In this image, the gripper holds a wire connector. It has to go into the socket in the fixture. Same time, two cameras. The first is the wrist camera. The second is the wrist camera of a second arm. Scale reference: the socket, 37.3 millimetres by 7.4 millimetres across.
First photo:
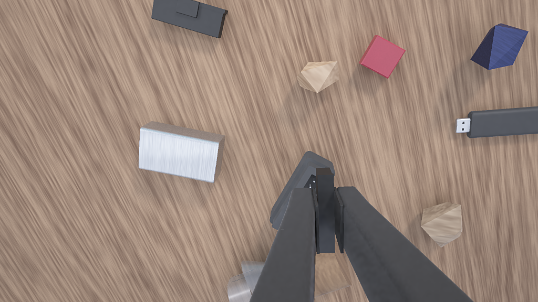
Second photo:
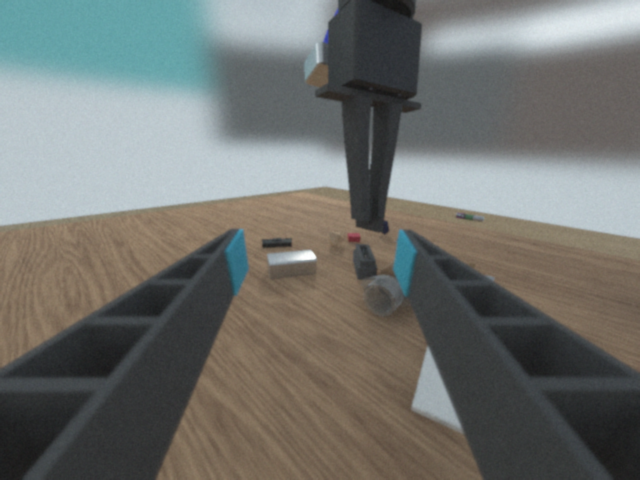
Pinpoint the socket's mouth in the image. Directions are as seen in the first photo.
(301, 203)

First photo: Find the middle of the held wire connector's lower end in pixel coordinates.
(323, 202)

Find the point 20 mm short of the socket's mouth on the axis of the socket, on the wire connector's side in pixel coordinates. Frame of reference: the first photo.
(301, 221)

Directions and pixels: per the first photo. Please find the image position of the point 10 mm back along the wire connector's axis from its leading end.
(325, 210)

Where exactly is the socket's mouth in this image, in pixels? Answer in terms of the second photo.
(365, 251)

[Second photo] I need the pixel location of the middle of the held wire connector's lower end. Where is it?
(368, 229)

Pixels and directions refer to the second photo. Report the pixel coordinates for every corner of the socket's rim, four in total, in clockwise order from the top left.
(359, 245), (366, 245), (371, 259), (363, 259)

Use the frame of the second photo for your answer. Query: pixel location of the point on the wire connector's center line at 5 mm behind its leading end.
(368, 224)

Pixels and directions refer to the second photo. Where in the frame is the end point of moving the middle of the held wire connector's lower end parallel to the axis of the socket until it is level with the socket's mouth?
(367, 246)

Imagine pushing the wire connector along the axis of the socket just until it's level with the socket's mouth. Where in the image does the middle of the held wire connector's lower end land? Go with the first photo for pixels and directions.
(321, 186)

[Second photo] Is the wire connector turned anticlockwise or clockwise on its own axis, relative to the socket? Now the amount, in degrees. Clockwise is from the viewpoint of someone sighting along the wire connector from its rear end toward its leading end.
anticlockwise, 31°

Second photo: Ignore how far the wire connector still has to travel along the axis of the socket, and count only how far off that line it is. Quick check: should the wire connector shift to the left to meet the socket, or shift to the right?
It should shift to the left.

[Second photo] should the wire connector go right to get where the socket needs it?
no

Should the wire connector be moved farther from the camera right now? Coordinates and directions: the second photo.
No

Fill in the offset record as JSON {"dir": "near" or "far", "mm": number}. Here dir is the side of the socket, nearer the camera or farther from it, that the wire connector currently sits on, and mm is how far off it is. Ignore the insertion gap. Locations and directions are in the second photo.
{"dir": "far", "mm": 15.4}

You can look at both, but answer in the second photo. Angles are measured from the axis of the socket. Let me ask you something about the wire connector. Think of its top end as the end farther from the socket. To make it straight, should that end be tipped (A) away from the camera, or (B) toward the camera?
B

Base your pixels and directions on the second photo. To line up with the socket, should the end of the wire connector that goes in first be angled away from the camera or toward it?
away
